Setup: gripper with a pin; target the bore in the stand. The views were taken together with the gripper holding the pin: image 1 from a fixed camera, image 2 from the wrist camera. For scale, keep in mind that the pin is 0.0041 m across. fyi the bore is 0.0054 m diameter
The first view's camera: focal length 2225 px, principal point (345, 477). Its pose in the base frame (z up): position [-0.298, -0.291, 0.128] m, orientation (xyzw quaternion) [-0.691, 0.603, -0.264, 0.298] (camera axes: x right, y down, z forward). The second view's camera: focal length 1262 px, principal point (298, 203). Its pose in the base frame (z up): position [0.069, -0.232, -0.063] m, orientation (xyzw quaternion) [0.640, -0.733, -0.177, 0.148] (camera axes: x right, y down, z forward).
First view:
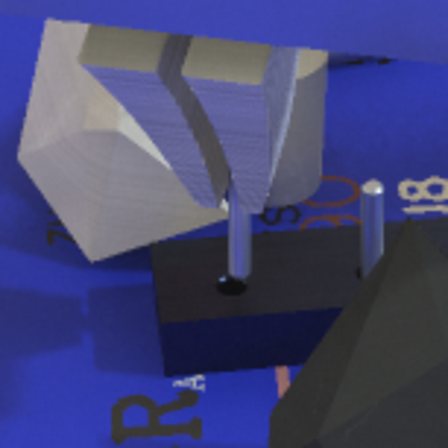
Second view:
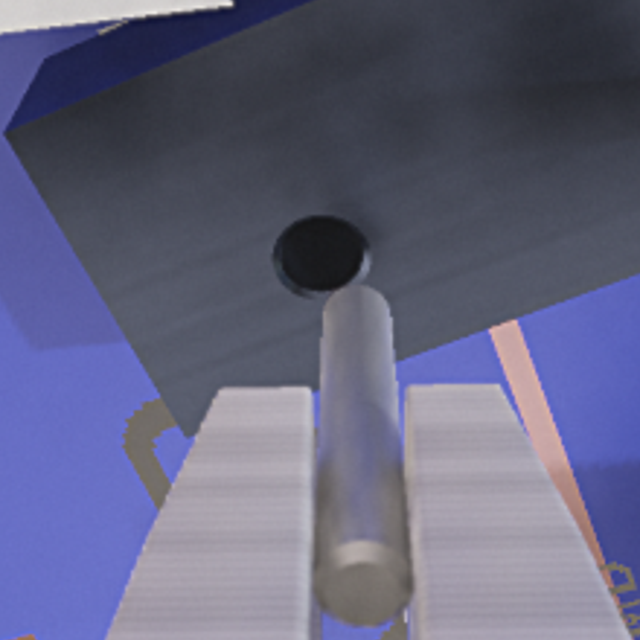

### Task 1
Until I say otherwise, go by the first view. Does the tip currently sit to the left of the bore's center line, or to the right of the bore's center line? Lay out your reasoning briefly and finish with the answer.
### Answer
Tip at (239, 274), bore at (231, 285)
Gap along the axis ≈ 4.3 mm
Pushed straight in, it lands at (240, 292)
Its miss has a component of 8.2 px right
Scale that way ≈ 5.28 px/mm
Offset = 8.2 / 5.28 = 1.6 mm
So: Right

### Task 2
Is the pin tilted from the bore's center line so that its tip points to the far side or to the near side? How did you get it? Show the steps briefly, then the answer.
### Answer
If it were straight, the pin would be seen about 52° from end-on
It's seen about 61° from end-on
Its tail end leans 61 - 52 = 9° to the far side, so its tip points to the near side
So: Near side

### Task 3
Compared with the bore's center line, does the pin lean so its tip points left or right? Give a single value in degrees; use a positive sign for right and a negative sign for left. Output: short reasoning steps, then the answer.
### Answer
Tip at (239, 274)
10 mm back along its center line: (239, 227)
If it were straight, that would be at (238, 231)
The difference has a component of 1.4 px right
At about 5.41 px/mm, that's 1.4 / 5.41 = 0.3 mm
Its tail end leans asin(0.3 / 10) = 2° that way, so its tip points left
So: -2

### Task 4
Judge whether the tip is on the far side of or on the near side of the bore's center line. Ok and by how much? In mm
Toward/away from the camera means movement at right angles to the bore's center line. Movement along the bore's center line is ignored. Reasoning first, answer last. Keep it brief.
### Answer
The first view: tip at (239, 274), bore at (231, 285)
The second view: tip at (356, 312), bore at (321, 258)
Let g be the gap along the axis, d the offset away from the first view's camera, and s the offset to the right in the first view
s ≈ 1.6 mm
In the first view it looks 2.1 mm out along the axis: 0.79 g + 0.62 d = 2.1
In the second view it looks 3.4 mm out along the axis: 0.49 g - 0.83 d - 0.26 s = 3.4
Solving: g = 4.3 mm, d = -2.1 mm
So: Near side, 2.1 mm
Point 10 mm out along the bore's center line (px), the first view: (230, 243)
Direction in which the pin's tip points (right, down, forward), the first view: [-0.02, 0.83, 0.56]
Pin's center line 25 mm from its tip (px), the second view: (362, 541)
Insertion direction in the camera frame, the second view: [0.01, -0.45, 0.89]
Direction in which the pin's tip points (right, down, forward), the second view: [0.03, -0.31, 0.95]
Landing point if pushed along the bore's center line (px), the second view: (354, 278)

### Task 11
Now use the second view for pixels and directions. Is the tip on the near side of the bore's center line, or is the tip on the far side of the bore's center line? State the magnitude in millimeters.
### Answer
Far side, 1.5 mm

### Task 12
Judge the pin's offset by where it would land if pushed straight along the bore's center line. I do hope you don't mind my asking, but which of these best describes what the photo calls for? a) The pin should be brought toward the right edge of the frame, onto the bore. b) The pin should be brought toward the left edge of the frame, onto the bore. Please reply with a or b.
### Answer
b

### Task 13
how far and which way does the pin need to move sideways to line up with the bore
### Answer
2.1 mm left
